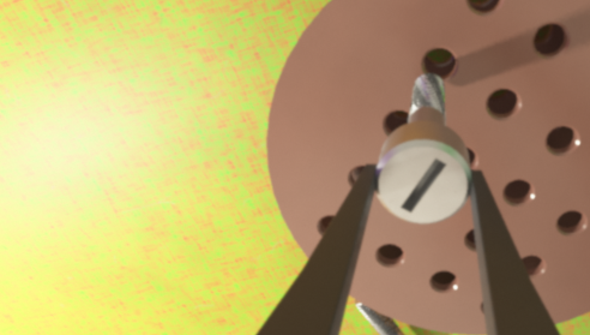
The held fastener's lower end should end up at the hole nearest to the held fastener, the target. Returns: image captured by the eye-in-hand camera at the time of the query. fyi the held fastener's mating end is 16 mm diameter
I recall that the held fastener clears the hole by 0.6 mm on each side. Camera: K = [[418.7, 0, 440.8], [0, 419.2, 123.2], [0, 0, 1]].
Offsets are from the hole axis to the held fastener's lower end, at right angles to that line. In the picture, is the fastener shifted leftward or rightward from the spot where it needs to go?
It's shifted leftward.

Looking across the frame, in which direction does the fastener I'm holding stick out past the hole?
To the left.

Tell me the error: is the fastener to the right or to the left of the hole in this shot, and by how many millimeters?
To the left, 5.3 millimeters

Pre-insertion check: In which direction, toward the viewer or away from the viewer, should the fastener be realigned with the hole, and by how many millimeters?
Toward the viewer, 10.2 mm
